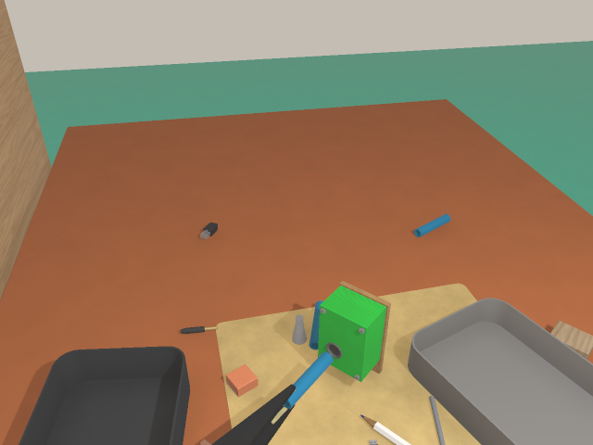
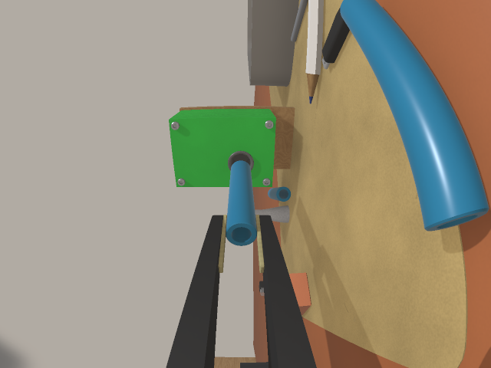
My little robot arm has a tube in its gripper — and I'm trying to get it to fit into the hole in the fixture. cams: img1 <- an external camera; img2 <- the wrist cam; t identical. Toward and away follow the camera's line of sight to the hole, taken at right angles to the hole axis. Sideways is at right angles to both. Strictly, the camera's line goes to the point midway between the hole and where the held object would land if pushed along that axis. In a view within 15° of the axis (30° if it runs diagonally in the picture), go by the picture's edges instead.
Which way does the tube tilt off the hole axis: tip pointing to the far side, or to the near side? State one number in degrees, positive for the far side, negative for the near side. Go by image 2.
0

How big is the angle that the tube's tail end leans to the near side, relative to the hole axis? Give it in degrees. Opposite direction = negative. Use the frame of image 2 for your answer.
0
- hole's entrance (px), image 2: [240, 163]
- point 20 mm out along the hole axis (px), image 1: [324, 361]
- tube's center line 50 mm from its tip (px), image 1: [302, 384]
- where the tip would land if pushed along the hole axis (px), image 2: [240, 163]
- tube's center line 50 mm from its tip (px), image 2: [241, 202]
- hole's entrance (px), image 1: [333, 351]
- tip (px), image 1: [327, 357]
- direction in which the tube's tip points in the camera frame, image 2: [-0.01, -0.46, 0.89]
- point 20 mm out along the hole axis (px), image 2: [240, 173]
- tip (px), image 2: [240, 169]
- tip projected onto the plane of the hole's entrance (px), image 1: [333, 351]
